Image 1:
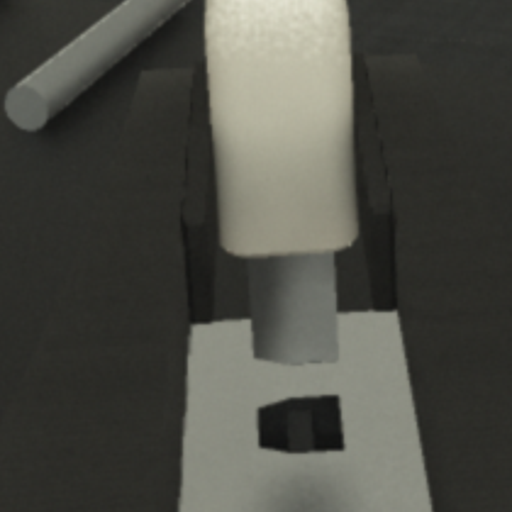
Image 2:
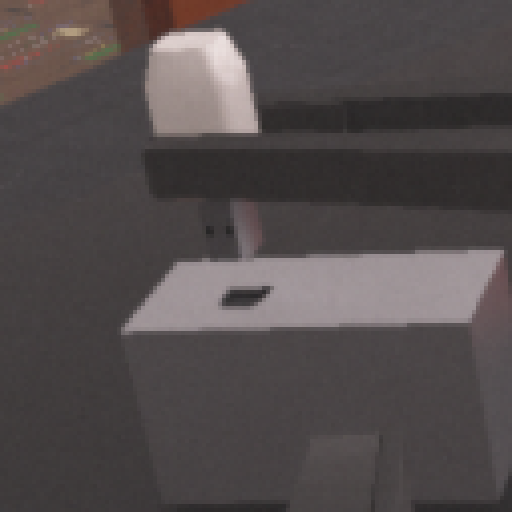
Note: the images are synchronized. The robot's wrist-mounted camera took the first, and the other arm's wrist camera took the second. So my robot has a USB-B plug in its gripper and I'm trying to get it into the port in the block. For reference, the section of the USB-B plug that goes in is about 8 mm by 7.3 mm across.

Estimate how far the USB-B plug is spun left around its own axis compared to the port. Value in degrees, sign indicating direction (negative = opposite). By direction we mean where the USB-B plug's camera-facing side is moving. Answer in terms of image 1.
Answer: 0
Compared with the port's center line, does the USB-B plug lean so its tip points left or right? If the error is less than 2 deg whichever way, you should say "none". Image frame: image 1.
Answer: none
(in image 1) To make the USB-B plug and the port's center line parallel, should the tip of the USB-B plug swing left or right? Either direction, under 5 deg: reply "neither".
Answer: neither
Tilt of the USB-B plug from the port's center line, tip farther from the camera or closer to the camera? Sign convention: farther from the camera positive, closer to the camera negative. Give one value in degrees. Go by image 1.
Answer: 0
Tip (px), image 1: (295, 340)
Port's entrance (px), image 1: (299, 424)
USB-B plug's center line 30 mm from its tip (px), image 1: (276, 18)
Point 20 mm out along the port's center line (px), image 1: (288, 221)
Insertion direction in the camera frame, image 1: [0.05, 0.97, 0.26]
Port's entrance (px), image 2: (244, 297)
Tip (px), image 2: (234, 252)
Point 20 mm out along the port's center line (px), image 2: (220, 189)
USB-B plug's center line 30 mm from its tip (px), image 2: (197, 85)
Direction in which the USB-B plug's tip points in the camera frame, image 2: [0.13, 0.91, 0.39]
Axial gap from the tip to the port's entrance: 8.5 mm
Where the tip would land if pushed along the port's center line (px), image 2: (244, 297)
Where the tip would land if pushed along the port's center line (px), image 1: (299, 424)
